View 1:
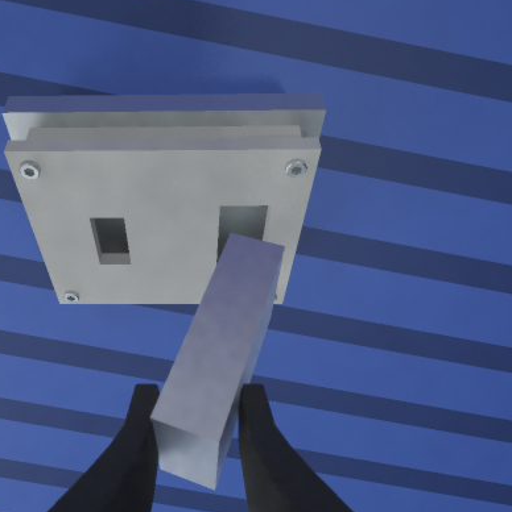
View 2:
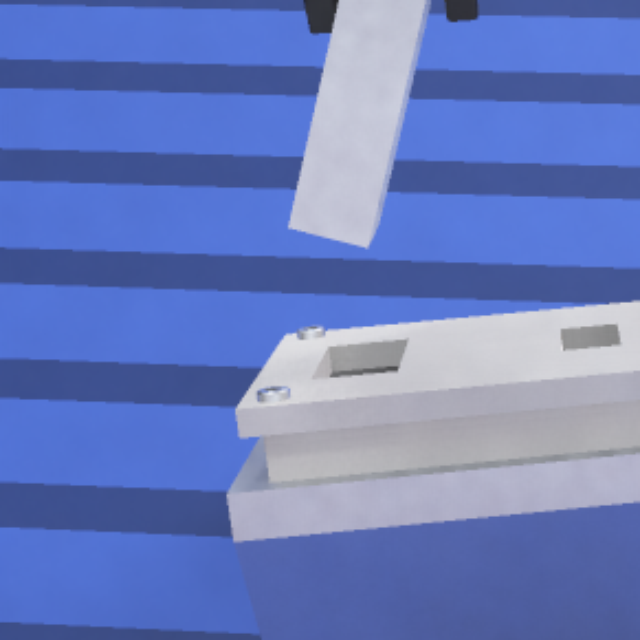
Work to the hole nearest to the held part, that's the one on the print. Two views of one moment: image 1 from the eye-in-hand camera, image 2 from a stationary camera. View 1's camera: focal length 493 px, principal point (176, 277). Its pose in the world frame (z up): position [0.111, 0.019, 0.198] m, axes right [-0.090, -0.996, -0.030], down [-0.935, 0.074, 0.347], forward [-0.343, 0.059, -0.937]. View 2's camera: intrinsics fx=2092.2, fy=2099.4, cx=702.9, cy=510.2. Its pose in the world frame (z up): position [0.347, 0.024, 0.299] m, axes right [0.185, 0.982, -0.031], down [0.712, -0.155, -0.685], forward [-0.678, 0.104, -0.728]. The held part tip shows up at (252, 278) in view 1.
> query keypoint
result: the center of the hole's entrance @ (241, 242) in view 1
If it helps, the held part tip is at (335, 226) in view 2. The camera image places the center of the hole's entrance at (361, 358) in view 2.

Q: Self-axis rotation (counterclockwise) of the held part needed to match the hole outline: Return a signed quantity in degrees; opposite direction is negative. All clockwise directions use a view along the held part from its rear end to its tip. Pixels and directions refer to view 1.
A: -1
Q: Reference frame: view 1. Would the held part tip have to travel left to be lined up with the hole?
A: Yes
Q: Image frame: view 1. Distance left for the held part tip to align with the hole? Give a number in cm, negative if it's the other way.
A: +0.2
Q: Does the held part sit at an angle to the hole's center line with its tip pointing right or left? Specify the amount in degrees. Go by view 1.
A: Right, 20°
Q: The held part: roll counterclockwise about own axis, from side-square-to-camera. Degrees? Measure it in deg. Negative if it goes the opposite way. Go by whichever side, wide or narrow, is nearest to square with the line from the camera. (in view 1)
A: +8
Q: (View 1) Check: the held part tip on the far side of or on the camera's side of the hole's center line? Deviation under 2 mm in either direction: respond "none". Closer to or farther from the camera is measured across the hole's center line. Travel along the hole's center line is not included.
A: Camera's side
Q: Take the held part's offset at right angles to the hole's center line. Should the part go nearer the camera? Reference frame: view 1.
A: No
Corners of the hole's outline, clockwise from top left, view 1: (219, 205), (271, 205), (260, 273), (215, 273)
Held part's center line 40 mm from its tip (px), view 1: (200, 419)
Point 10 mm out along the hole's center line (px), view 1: (243, 267)
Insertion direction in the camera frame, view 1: [0.02, -0.79, 0.62]
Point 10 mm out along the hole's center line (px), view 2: (354, 302)
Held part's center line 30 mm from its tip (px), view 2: (376, 47)
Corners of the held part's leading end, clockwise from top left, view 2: (305, 205), (379, 224), (368, 248), (288, 227)
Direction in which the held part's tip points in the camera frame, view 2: [-0.26, 0.94, 0.23]
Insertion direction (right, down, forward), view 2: [0.08, 0.96, 0.26]
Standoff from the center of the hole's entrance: 2.5 cm
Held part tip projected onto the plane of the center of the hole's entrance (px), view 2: (354, 373)
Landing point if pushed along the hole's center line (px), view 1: (245, 209)
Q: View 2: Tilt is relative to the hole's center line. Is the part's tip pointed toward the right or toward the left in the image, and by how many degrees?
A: Toward the left, 20°
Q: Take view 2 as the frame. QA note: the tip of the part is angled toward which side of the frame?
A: Left
